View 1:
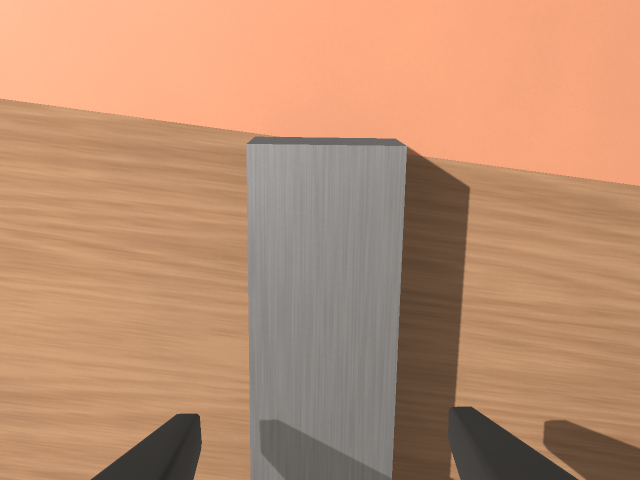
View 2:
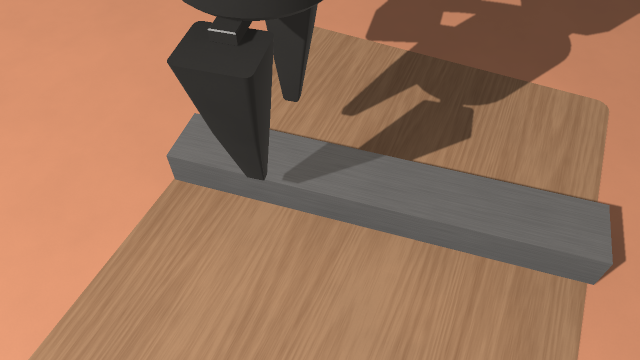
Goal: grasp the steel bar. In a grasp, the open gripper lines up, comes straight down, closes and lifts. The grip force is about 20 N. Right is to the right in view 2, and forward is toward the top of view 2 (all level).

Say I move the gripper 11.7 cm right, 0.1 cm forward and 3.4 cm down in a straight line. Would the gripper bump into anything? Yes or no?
Yes
